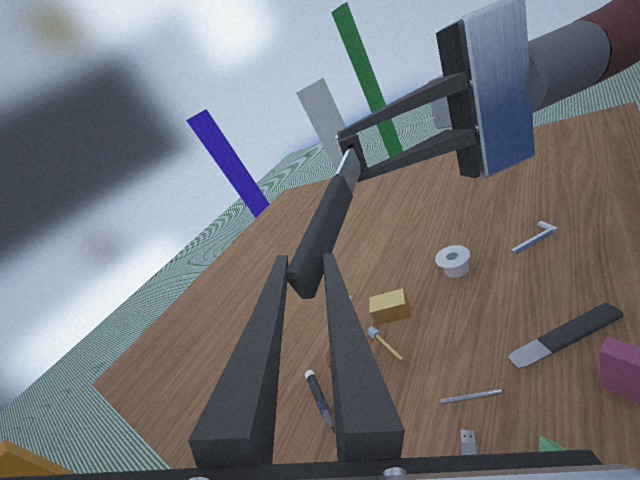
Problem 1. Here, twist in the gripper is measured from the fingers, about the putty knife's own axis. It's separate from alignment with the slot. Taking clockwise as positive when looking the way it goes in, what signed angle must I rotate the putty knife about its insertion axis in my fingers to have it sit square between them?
28°

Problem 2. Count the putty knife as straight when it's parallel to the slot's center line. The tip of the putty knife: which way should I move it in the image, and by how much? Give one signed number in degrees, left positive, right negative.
19°

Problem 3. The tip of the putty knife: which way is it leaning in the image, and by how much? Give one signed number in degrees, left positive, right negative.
-19°

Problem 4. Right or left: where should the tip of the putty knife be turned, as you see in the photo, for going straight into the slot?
left

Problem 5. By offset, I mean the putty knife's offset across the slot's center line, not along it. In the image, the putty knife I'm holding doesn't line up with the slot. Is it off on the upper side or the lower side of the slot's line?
upper

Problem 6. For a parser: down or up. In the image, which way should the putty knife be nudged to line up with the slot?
down

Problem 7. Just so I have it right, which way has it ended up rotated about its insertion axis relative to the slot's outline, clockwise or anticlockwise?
Anticlockwise

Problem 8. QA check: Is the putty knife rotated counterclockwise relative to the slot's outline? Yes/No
Yes

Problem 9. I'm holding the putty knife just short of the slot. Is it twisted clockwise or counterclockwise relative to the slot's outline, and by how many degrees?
Counterclockwise, 5 degrees.

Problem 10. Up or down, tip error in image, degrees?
Up 21°

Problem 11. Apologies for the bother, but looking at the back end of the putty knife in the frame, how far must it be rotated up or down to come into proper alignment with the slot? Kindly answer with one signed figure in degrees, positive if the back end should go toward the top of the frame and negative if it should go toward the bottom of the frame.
+21°

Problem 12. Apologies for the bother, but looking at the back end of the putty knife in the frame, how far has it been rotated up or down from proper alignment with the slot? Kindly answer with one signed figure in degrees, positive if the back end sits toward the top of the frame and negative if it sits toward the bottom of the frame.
-21°
